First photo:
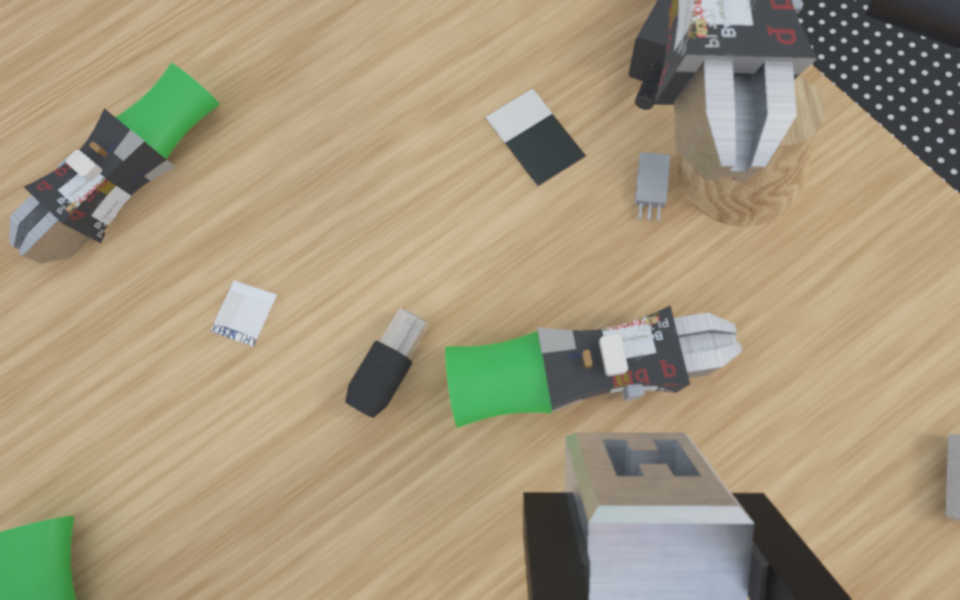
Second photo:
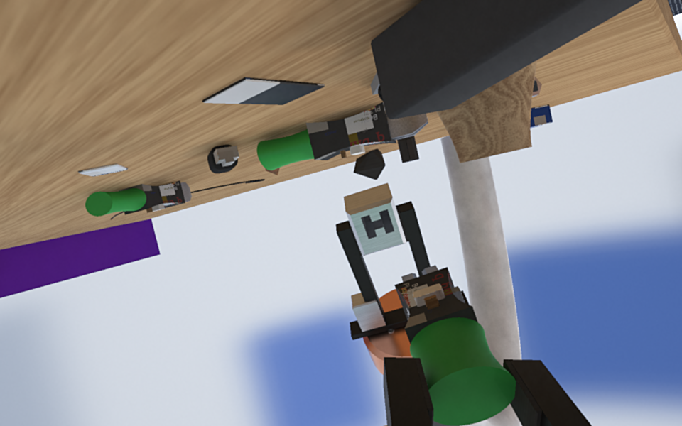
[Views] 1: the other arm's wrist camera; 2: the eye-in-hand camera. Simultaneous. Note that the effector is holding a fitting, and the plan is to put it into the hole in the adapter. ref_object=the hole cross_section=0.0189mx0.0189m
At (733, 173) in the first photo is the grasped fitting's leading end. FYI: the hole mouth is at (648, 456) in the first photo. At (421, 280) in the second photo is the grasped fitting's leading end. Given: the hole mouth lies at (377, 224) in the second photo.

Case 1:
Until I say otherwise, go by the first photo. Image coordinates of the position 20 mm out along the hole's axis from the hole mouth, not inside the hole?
(652, 376)

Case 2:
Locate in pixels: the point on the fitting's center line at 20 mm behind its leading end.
(729, 88)

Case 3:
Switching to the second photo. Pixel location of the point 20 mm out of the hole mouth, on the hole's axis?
(382, 241)

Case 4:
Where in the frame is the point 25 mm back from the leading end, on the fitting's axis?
(429, 298)

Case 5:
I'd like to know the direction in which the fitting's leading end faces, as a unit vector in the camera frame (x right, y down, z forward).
[0.04, -0.19, 0.98]

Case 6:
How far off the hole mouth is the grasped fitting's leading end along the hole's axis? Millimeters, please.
66 mm

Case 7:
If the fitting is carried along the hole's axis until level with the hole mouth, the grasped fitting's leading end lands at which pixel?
(399, 216)

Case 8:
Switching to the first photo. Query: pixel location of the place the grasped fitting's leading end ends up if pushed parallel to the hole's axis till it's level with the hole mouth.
(713, 453)

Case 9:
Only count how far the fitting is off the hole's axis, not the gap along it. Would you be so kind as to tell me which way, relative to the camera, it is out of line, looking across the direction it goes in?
Away from the camera

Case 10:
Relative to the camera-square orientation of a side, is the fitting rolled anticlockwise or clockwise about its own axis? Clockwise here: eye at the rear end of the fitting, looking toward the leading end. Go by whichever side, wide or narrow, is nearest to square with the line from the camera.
Anticlockwise

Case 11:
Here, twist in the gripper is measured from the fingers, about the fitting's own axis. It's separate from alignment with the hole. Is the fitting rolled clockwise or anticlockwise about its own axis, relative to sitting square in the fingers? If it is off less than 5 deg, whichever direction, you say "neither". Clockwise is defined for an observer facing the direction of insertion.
Anticlockwise

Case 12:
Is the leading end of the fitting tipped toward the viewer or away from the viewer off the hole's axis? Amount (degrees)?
20 deg toward

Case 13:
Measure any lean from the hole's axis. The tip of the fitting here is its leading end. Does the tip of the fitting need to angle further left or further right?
Further left

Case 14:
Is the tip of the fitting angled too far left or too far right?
Too far right

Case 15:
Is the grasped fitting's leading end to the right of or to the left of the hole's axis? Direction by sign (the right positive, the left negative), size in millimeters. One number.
+15

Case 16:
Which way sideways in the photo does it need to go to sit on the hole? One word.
left
